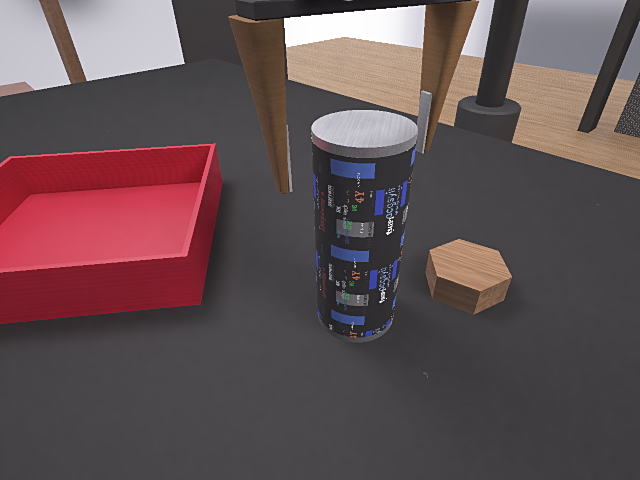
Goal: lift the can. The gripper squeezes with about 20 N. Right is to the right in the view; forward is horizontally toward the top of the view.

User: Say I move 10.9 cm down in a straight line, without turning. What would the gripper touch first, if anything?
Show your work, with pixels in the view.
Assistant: Path of the gripper's tip: (358, 169) to (352, 309)
Height above the table: 11.0 cm to 0.1 cm
After 5.2 cm, the body of the gripper hits the can at (411, 121).
Answer: The can
